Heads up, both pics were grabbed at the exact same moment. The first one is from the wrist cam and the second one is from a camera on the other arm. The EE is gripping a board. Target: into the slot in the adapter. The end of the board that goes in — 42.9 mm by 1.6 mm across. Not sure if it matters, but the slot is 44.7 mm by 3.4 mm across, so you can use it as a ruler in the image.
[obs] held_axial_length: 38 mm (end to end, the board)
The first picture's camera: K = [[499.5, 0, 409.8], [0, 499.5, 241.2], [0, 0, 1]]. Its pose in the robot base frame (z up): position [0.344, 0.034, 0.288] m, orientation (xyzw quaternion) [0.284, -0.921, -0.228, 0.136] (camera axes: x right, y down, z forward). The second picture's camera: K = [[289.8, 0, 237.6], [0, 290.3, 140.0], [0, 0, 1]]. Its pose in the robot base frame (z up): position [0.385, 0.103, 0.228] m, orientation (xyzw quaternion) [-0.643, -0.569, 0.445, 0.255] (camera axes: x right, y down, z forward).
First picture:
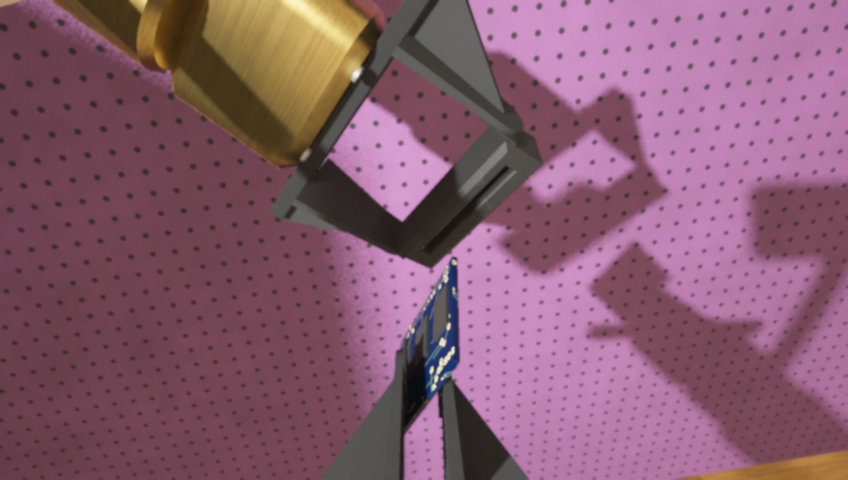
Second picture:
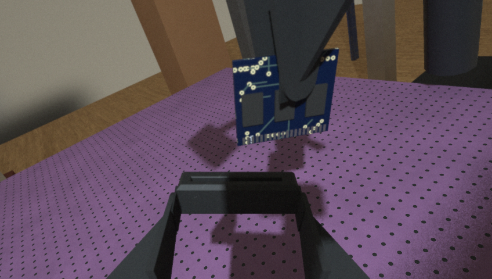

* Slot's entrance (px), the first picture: (463, 214)
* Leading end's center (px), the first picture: (427, 302)
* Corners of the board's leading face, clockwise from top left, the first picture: (452, 256), (457, 257), (406, 341), (401, 340)
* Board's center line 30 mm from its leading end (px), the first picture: (423, 382)
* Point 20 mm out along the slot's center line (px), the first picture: (470, 260)
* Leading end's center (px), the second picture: (283, 137)
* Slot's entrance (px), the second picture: (236, 178)
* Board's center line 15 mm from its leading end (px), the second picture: (284, 107)
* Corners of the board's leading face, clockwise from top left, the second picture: (237, 144), (325, 129), (327, 131), (238, 146)
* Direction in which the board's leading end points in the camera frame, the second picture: [0.05, 0.84, 0.54]
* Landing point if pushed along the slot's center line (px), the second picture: (280, 179)
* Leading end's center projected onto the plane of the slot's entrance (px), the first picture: (424, 250)
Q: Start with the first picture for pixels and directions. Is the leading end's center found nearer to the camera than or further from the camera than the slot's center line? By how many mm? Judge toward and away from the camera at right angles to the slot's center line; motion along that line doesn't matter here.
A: Further, 15.6 mm
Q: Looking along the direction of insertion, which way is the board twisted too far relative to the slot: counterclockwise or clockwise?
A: counterclockwise
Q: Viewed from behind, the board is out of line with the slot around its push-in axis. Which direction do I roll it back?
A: Clockwise
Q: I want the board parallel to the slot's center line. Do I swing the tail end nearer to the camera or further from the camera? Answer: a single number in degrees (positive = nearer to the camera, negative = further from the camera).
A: -7
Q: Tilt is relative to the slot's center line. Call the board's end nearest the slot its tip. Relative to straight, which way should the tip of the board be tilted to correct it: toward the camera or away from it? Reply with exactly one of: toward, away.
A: toward
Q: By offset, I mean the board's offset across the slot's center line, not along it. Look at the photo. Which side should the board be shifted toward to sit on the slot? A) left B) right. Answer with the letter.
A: B
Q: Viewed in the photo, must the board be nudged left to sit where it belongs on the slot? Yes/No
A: No
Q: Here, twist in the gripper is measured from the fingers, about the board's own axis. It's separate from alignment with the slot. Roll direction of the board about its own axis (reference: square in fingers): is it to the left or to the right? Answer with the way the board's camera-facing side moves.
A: Right
